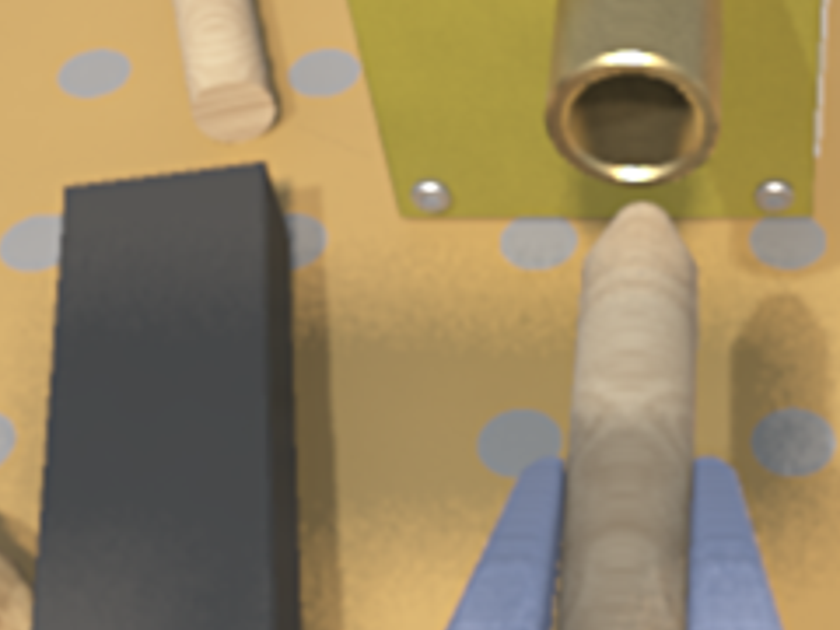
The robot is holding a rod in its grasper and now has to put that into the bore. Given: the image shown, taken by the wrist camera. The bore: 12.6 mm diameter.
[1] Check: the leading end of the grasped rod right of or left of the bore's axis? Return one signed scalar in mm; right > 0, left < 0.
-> 1.5
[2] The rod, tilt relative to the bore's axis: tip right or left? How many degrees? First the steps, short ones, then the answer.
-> Tip at (643, 222)
30 mm back along its center line: (631, 467)
If it were straight, that would be at (631, 466)
The difference has a component of 0.3 px left
At about 11.17 px/mm, that's 0.3 / 11.17 = 0.0 mm
Its back end leans asin(0.0 / 30) = 0° that way
Answer: 0°
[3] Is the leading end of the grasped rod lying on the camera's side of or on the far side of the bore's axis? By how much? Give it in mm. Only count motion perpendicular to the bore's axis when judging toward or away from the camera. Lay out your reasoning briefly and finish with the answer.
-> Tip at (643, 222), bore at (633, 126)
Gap along the axis ≈ 2.1 mm
Pushed straight in, it lands at (643, 207)
Its miss has a component of 79.6 px away from the camera
Scale that way ≈ 7.4 px/mm
Offset = 79.6 / 7.4 = 10.8 mm
Answer: Far side, 10.8 mm
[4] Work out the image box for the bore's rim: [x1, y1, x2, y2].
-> [567, 76, 698, 173]
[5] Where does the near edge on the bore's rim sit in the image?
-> (635, 75)
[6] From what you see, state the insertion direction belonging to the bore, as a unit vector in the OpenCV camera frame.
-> [0.00, -0.82, 0.57]
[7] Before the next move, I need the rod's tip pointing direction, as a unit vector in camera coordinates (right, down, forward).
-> [0.00, -0.82, 0.57]
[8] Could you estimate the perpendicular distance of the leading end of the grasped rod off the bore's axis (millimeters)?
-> 10.9 mm
